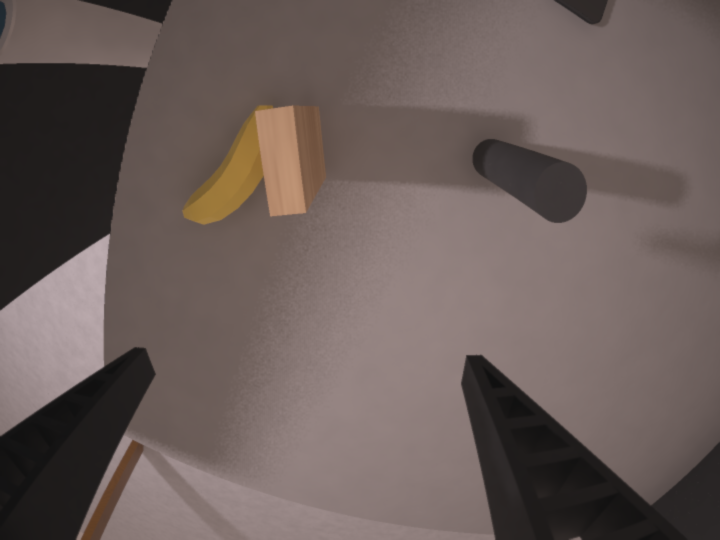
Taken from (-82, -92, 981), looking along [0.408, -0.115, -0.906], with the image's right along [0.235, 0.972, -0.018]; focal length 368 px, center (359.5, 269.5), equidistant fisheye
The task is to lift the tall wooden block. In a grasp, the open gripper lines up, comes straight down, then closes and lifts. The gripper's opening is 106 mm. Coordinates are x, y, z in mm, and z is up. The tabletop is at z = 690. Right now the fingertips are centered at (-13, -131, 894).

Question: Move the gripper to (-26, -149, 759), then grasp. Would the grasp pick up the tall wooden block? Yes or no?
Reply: No

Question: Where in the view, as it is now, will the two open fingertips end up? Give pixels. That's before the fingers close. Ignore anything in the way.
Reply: (222, 220) and (383, 216)

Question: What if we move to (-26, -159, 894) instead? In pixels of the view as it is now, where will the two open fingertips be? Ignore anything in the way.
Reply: (86, 340) and (369, 356)

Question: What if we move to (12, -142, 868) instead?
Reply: (186, 372) and (428, 379)

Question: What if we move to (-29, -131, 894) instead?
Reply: (128, 322) and (459, 328)

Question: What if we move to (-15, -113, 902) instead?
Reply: (177, 366) and (526, 368)

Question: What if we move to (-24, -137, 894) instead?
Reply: (125, 338) and (442, 347)

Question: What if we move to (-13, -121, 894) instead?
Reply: (172, 358) and (495, 362)

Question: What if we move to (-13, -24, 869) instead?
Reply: (451, 268) and (672, 267)
